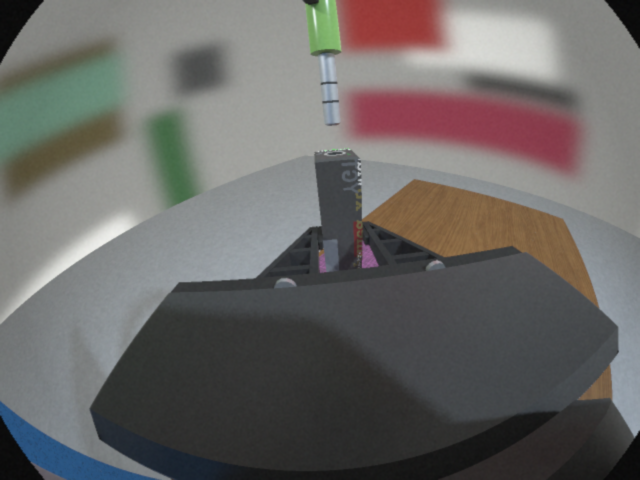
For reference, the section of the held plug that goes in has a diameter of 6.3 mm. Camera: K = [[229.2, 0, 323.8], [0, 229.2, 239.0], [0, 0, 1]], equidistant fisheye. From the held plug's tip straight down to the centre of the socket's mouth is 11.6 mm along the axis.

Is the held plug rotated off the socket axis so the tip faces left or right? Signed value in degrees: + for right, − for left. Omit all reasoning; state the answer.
0
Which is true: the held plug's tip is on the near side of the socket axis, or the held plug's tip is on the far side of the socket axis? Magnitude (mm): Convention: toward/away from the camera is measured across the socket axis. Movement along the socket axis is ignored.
Unclear from this view: somewhere between 5 mm to the near side and 6 mm to the far side. I'd look again from closer, or from another side.
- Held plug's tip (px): (332, 125)
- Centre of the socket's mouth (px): (334, 153)
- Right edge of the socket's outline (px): (343, 152)
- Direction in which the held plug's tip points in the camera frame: [0.09, 0.85, 0.52]
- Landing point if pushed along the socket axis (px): (334, 153)
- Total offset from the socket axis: 0 mm
